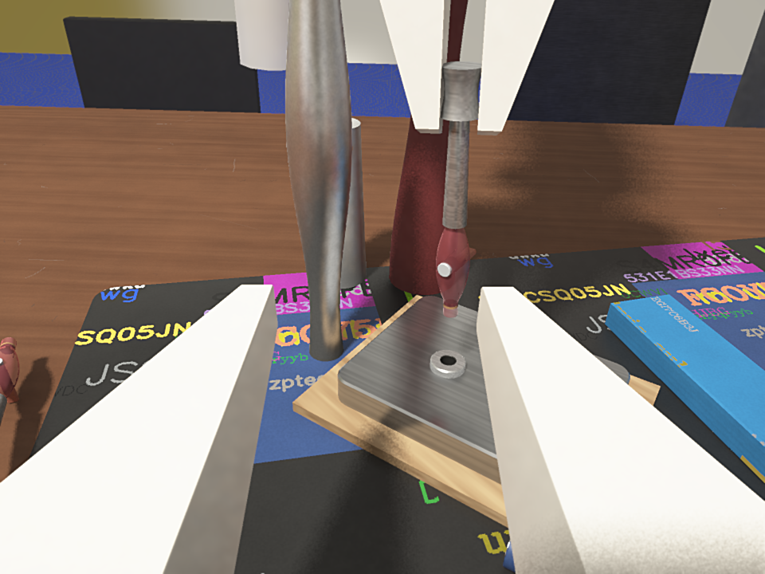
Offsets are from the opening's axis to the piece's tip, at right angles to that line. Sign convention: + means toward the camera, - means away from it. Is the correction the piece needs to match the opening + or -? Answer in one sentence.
The correction is -.
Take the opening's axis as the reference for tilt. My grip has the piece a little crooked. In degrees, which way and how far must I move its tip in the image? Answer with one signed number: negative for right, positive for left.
3°
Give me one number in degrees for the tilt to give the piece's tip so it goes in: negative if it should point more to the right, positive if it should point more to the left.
+3°
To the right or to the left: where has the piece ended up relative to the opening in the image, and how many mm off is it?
To the left, 1.0 mm
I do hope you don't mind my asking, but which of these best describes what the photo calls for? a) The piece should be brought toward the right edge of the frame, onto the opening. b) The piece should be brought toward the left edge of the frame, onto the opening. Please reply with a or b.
a
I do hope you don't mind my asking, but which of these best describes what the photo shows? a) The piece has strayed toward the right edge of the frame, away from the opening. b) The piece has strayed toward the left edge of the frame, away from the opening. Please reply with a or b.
b
